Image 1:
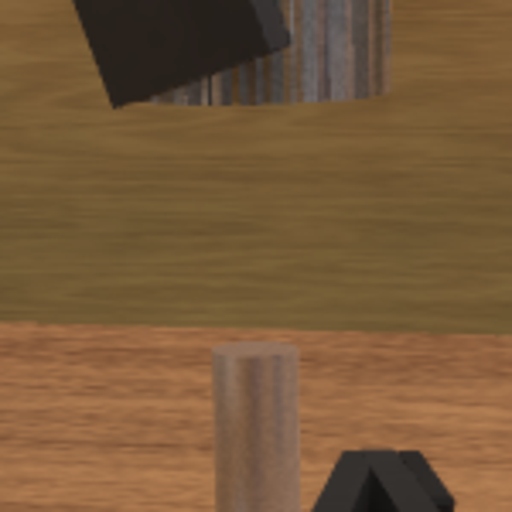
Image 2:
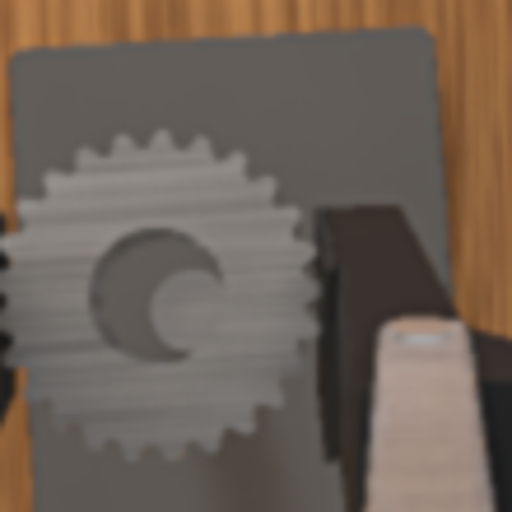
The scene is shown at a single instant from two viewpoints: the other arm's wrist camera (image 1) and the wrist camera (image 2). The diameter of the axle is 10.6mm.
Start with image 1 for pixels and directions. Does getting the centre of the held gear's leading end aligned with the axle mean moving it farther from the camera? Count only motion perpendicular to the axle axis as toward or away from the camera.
No

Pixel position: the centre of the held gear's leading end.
(253, 94)

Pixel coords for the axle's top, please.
(254, 348)

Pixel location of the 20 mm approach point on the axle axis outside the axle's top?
(250, 186)

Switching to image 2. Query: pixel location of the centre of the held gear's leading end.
(167, 301)

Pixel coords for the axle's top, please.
(192, 311)

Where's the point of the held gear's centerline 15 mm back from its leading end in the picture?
(158, 296)

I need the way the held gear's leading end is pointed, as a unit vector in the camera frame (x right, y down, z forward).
[-0.06, 0.06, 1.00]

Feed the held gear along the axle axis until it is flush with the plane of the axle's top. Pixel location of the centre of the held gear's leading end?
(182, 309)

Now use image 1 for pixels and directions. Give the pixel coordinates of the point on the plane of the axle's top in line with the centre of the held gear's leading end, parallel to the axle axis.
(259, 347)
